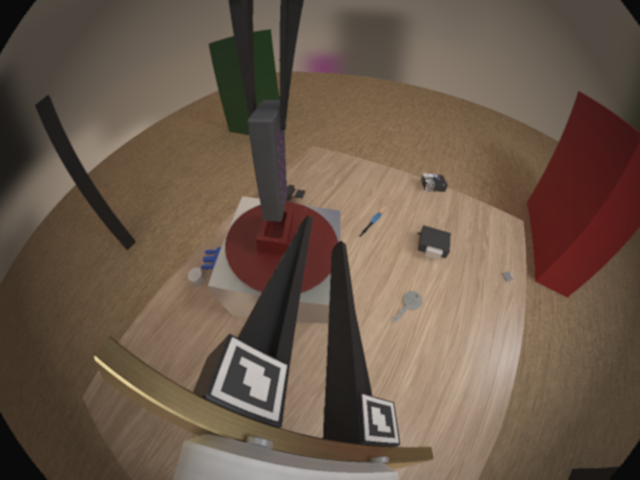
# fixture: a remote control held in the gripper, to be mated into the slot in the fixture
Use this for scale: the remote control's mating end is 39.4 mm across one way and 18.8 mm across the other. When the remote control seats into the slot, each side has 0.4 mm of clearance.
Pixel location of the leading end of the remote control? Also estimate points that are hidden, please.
(275, 207)
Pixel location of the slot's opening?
(275, 222)
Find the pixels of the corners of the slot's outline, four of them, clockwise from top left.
(270, 208), (287, 211), (281, 238), (263, 235)
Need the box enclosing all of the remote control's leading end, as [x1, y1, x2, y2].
[264, 194, 286, 221]
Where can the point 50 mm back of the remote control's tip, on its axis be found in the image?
(271, 168)
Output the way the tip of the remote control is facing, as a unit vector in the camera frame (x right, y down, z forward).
[-0.09, 0.59, 0.80]
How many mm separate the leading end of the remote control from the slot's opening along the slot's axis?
24.1 mm
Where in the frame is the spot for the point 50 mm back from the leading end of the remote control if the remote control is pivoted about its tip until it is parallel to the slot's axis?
(276, 167)
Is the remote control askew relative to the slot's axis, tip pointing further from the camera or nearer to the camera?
further
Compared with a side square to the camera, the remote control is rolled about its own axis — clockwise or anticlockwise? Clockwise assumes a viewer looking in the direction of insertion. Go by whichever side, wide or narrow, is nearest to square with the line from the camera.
clockwise
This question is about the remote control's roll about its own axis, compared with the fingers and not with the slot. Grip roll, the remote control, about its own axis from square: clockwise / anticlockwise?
clockwise
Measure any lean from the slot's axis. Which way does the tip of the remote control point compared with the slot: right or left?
Right
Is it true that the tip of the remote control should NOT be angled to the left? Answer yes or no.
no
